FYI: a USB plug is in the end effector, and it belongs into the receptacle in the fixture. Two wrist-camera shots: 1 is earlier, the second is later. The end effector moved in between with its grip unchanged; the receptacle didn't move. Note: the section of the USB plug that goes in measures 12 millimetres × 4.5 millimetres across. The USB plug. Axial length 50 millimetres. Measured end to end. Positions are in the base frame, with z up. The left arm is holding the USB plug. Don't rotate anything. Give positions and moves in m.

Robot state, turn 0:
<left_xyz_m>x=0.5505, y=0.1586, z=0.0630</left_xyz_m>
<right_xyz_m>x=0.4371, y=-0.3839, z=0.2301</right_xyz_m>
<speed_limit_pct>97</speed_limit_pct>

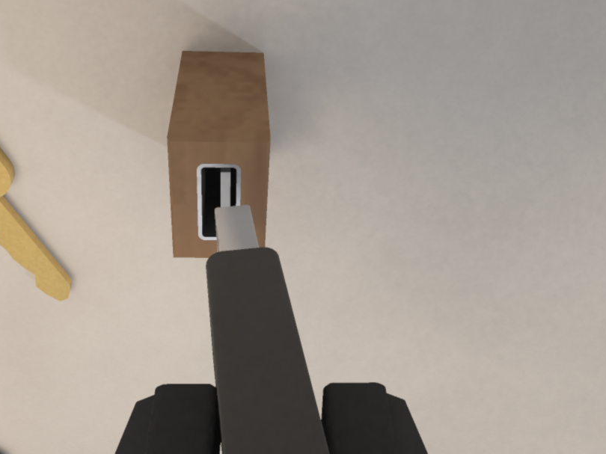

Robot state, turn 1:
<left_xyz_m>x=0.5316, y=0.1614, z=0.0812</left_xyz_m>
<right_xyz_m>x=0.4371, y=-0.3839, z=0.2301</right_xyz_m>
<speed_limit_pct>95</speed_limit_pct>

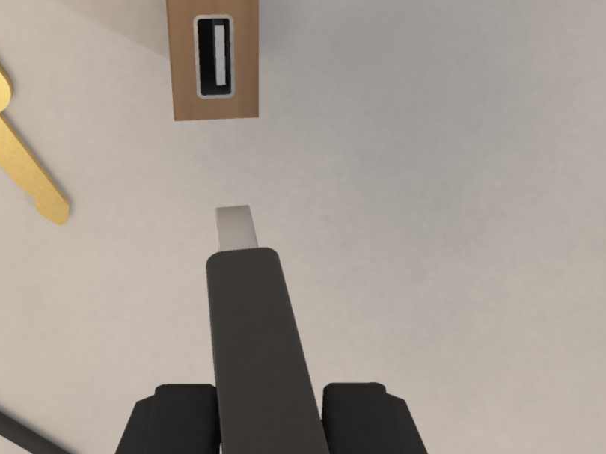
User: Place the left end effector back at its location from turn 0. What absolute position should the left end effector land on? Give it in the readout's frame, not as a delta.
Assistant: x=0.5505, y=0.1586, z=0.0630
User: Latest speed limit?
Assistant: 95%
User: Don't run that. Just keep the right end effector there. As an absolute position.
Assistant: x=0.4371, y=-0.3839, z=0.2301
